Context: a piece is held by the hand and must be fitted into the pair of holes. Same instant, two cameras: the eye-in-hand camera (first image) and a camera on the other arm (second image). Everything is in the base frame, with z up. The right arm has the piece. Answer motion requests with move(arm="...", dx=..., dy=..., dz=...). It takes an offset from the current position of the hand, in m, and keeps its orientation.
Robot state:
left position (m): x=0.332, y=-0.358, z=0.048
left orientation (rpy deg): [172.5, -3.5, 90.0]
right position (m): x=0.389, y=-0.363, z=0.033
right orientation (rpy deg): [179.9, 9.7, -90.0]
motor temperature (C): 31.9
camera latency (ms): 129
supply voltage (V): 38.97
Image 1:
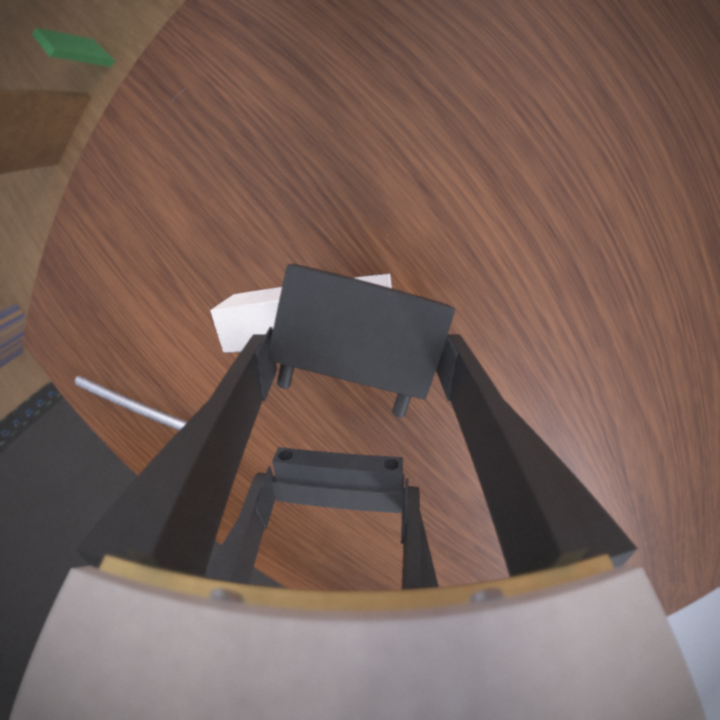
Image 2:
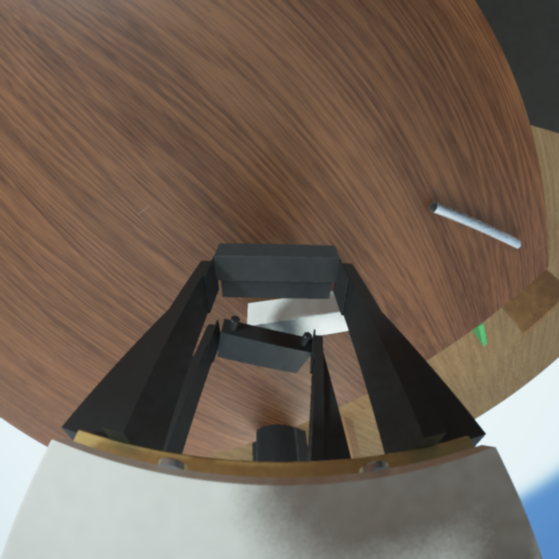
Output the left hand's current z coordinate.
0.048 m

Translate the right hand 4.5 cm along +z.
move(arm="right", dx=0.000, dy=0.000, dz=0.045)
